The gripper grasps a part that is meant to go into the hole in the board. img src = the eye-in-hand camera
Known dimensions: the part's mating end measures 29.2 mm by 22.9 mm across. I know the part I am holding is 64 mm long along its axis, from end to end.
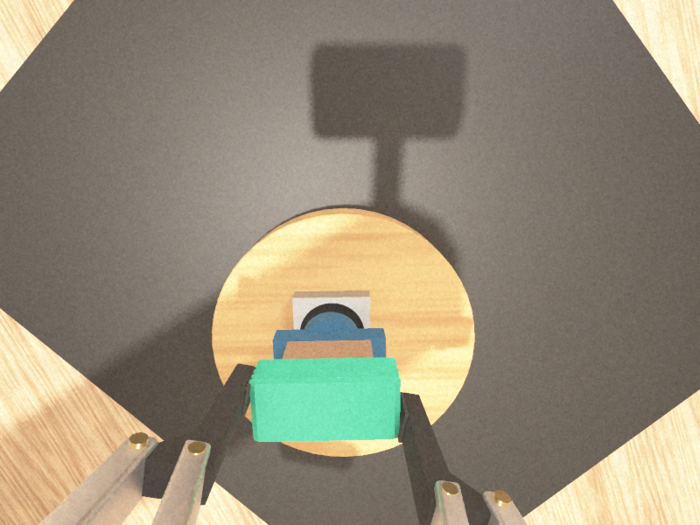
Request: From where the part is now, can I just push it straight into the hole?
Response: Yes. It's lined up and straight, so guide it straight in.
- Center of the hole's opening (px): [332, 333]
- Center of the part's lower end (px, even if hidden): [331, 337]
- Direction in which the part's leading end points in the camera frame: [-0.01, -0.24, 0.97]
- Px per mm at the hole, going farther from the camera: 1.8
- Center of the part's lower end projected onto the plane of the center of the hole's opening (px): [331, 335]
